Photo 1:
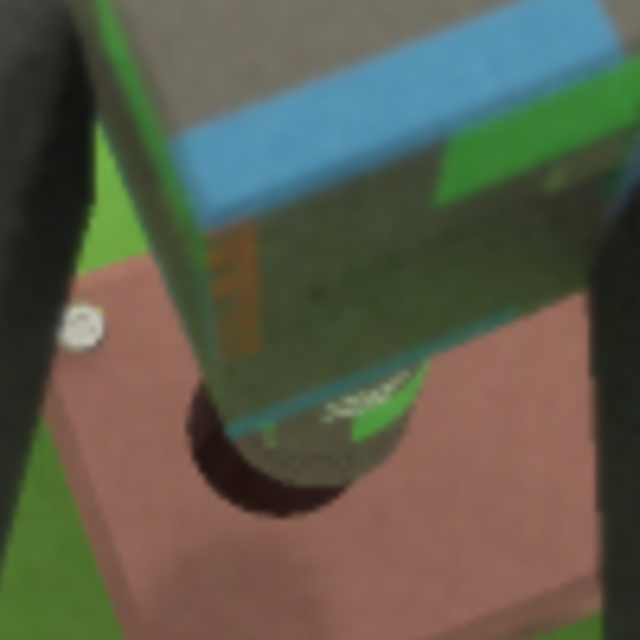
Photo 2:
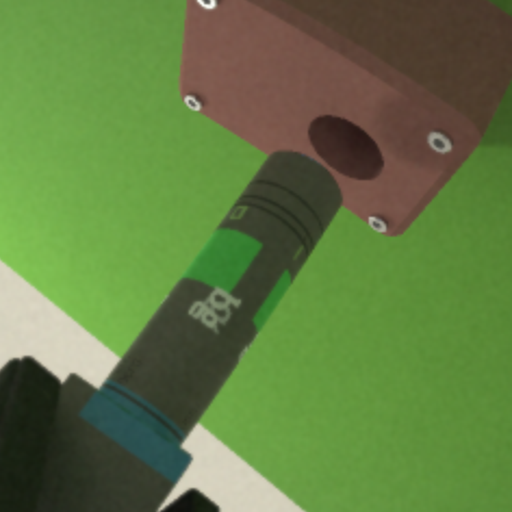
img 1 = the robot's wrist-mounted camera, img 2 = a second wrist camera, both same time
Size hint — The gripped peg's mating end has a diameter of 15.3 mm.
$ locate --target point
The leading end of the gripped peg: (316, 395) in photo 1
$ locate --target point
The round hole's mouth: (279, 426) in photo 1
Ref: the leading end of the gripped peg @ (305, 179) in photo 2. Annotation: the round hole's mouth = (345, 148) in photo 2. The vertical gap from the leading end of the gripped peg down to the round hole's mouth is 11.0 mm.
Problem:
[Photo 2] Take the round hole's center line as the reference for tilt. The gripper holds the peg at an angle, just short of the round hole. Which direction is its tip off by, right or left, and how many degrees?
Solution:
Left, 2 degrees

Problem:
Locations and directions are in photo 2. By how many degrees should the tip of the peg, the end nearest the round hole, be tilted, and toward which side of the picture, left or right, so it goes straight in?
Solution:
2° to the right

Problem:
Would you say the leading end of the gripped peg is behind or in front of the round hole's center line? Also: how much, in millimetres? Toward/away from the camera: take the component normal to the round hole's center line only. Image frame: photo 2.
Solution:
in front, 0.5 mm

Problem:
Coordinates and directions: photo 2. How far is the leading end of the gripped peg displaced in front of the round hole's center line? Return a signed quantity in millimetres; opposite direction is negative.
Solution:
+0.5
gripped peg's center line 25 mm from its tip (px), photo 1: (323, 319)
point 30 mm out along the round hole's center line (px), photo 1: (290, 339)
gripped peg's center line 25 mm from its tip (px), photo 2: (231, 288)
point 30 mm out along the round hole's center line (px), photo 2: (260, 269)
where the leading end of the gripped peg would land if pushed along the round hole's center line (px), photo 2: (334, 139)
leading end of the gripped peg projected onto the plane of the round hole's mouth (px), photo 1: (311, 423)
